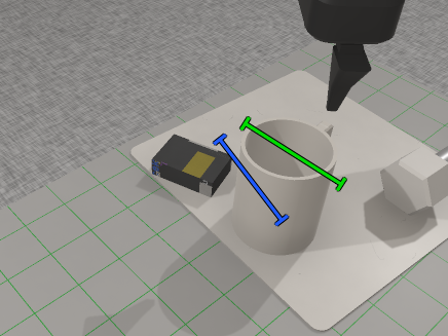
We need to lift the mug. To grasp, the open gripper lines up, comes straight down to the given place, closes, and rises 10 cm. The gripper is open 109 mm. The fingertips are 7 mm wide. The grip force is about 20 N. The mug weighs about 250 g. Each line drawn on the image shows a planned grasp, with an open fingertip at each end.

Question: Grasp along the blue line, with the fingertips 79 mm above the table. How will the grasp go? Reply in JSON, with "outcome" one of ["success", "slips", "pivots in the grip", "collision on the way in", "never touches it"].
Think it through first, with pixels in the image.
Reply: Open fingertips: (219, 139) and (281, 220)
Way in: clear.
The fingers overlap it by 19 mm from their tips.
They meet a corner or a slope.
That's too steep for friction to hold.
Answer: {"outcome": "slips"}
